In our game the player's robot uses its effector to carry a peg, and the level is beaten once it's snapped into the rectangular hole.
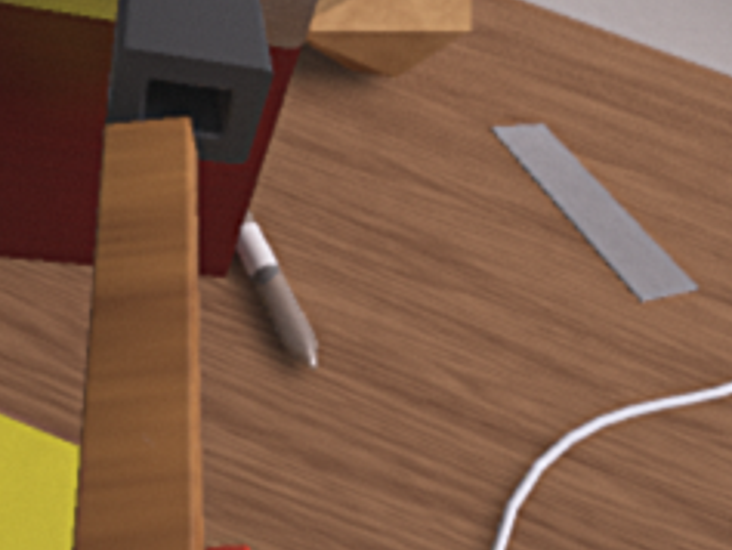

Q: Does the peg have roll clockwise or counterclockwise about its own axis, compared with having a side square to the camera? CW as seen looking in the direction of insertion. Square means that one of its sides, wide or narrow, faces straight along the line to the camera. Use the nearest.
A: counterclockwise
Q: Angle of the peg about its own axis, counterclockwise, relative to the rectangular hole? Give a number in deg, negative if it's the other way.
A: 18
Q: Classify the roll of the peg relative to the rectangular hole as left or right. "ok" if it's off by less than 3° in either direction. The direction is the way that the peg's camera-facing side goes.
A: left
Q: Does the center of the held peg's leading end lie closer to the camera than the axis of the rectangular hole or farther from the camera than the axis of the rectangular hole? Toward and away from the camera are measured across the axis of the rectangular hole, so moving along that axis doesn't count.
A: farther
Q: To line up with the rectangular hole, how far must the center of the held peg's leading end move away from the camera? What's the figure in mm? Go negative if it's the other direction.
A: -2.9
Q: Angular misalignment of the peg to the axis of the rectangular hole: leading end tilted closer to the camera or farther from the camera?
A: closer
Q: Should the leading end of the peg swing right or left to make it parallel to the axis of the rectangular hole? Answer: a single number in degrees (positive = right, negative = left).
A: 0
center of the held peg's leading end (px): (151, 139)
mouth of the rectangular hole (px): (186, 109)
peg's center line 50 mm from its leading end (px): (143, 435)
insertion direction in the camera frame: [-0.10, -0.61, 0.79]
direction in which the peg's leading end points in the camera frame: [-0.08, -0.75, 0.66]
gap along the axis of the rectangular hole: 4.6 mm
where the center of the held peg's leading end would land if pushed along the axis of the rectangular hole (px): (151, 122)
